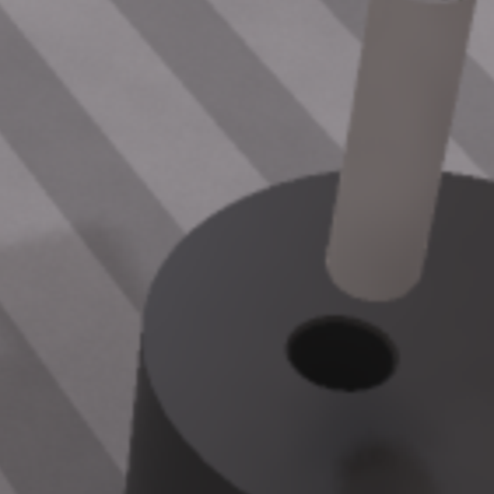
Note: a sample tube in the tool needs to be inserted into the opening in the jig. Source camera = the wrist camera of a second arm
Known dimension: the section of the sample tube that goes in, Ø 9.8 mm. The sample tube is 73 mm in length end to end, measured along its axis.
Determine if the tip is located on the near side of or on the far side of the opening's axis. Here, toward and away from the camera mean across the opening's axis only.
far side
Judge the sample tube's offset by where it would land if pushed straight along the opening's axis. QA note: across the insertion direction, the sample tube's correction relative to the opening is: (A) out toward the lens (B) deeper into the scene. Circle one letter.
A
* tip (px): [372, 273]
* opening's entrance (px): [342, 353]
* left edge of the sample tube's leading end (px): [330, 266]
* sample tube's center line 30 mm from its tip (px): [418, 26]
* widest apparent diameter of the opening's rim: 104 px
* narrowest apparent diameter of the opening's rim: 68 px
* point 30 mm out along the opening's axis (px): [383, 120]
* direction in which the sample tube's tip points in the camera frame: [-0.05, 0.68, 0.73]
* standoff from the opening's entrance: 10 mm
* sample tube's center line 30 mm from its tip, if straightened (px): [418, 26]
